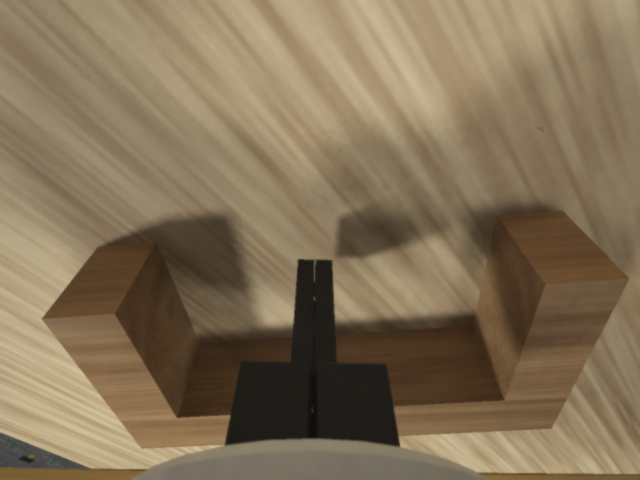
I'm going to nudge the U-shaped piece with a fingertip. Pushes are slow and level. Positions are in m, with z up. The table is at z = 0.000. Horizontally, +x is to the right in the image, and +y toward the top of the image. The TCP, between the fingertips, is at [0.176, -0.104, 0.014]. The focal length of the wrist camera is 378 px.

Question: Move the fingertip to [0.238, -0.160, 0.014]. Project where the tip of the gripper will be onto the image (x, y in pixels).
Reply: [461, 376]

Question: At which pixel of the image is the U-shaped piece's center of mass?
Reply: [334, 360]

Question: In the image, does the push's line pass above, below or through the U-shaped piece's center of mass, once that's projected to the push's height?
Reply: Above it

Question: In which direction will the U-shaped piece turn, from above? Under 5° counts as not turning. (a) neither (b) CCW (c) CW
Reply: c
